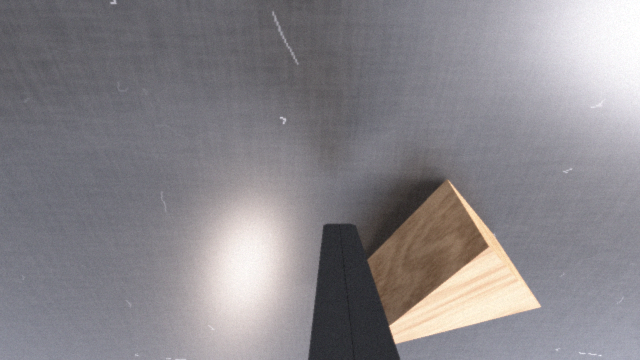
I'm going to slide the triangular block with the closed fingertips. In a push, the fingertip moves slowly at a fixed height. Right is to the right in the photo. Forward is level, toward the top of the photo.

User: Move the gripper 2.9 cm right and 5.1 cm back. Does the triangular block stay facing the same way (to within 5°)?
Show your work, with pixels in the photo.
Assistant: The push goes from [338, 229] to [399, 313].
In the photo, it goes mostly down.
The center of mass is at [438, 267]. Projected to the push's height, it's at [441, 276].
The push's line passes left of the center of mass.
Pushing down, left of the center of mass, turns it counterclockwise.
Answer: No
